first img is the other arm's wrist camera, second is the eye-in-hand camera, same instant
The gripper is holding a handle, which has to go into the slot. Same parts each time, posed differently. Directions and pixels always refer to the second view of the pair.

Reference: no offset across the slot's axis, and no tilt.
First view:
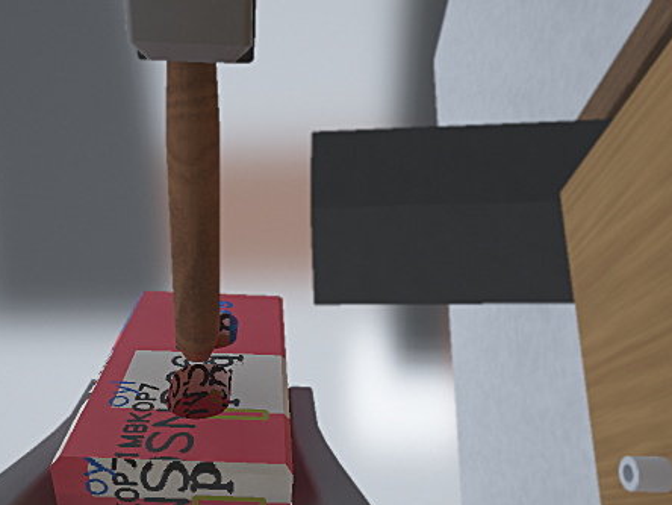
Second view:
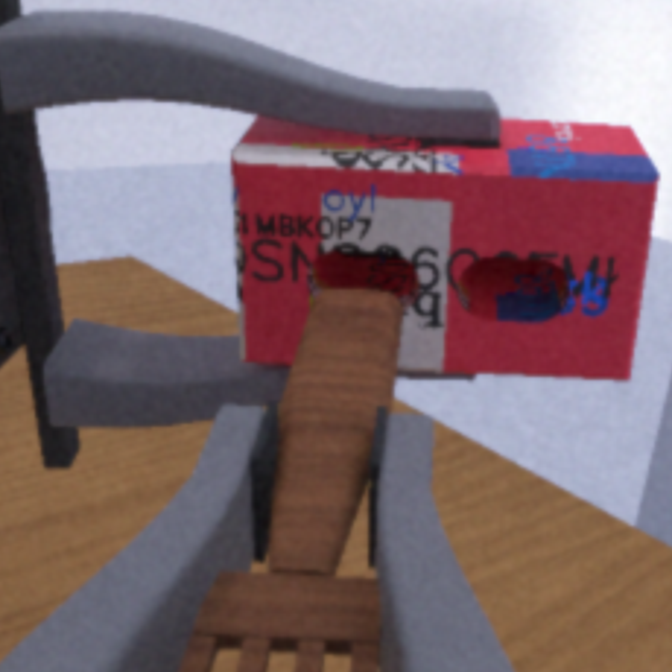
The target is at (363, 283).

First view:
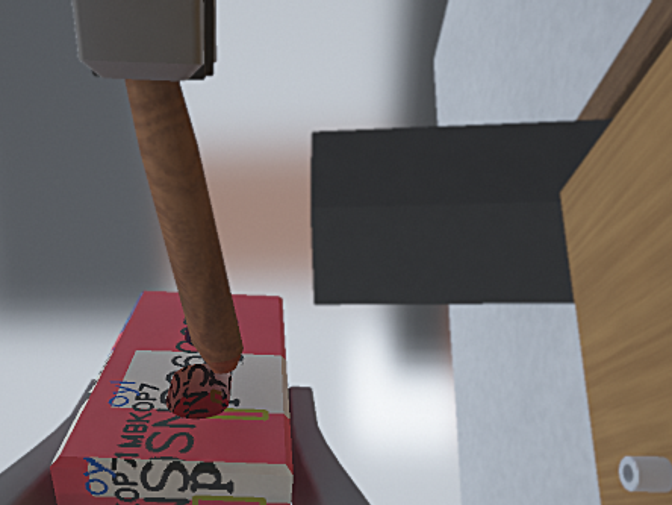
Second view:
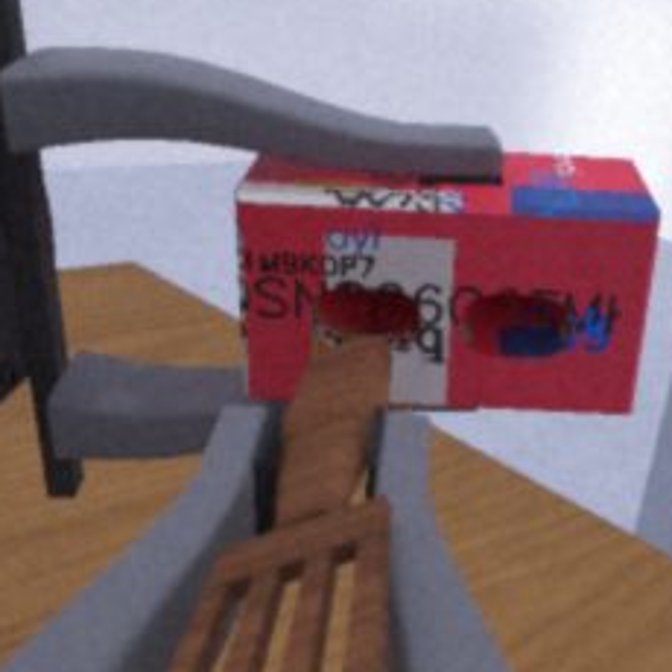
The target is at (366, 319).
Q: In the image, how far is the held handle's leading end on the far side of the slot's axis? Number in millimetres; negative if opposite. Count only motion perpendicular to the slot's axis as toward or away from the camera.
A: 4.7
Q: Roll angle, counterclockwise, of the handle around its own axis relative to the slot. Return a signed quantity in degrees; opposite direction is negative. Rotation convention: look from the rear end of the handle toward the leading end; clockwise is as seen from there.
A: 22

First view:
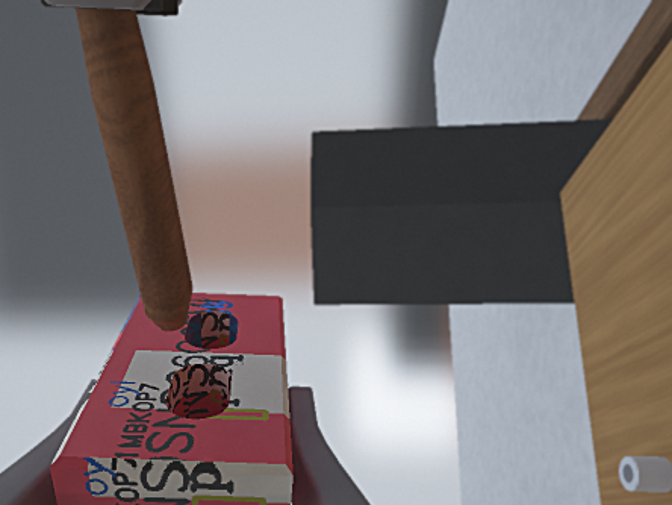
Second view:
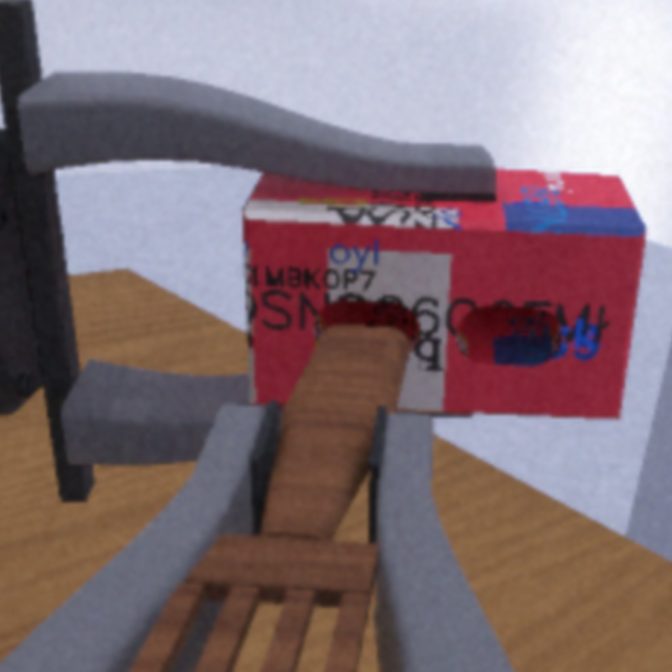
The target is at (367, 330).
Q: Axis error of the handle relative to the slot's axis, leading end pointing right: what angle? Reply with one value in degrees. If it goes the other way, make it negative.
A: 3
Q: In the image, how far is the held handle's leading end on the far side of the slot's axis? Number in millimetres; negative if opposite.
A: -4.7
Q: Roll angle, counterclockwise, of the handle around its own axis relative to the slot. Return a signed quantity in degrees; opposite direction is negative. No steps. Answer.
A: 0

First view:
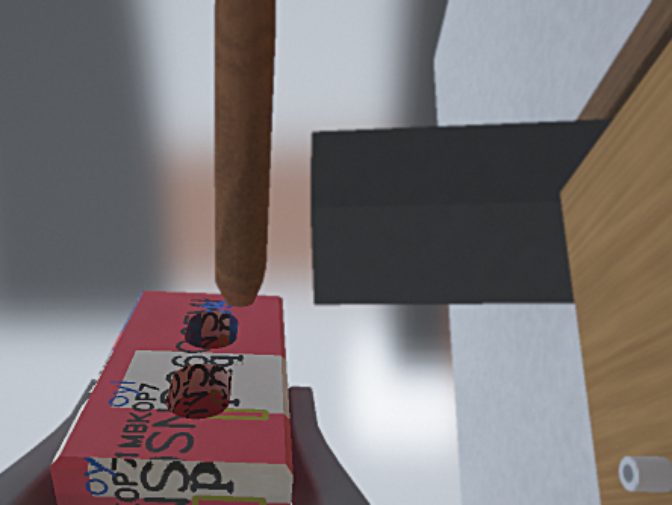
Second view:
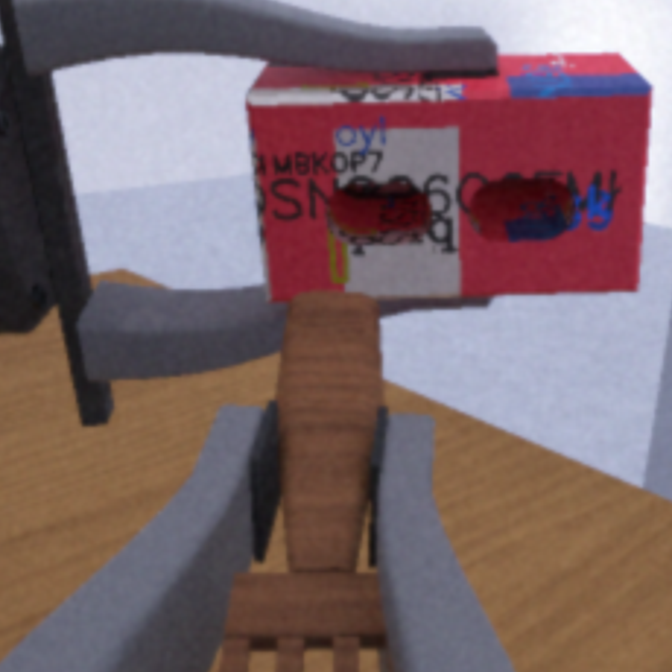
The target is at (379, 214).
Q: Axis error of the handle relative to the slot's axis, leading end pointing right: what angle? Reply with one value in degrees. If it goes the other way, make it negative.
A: -3
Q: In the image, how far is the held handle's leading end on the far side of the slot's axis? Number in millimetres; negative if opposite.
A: 9.3
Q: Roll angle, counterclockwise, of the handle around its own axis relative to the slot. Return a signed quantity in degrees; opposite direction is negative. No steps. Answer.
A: -4

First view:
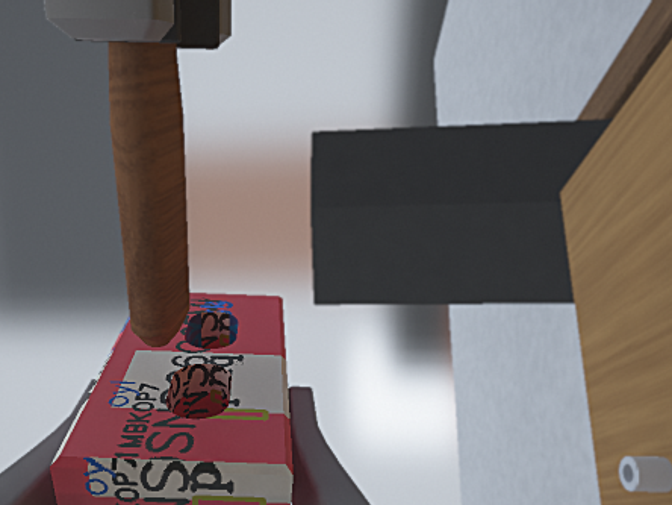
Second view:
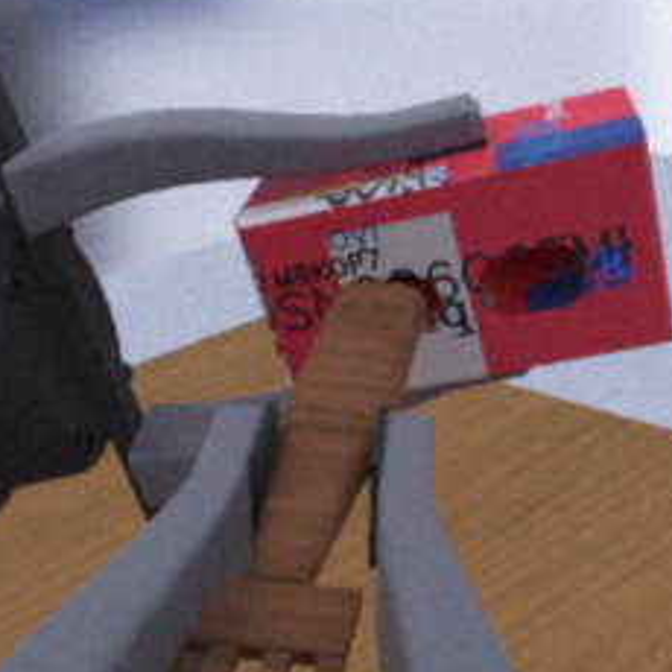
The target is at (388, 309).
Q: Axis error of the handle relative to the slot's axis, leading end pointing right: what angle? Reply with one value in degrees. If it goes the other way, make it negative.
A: 3
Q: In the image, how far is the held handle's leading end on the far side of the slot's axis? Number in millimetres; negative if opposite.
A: -7.5
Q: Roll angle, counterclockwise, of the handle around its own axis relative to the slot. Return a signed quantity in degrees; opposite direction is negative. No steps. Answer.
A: -16
